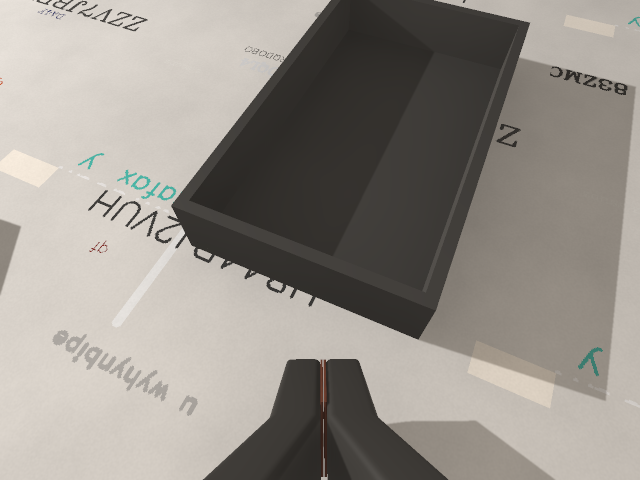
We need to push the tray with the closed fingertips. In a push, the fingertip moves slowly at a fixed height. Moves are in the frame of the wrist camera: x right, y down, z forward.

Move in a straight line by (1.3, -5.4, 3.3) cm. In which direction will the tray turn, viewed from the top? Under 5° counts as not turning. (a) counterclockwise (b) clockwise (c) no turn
c

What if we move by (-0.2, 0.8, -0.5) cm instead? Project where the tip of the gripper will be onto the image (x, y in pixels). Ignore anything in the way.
(315, 429)
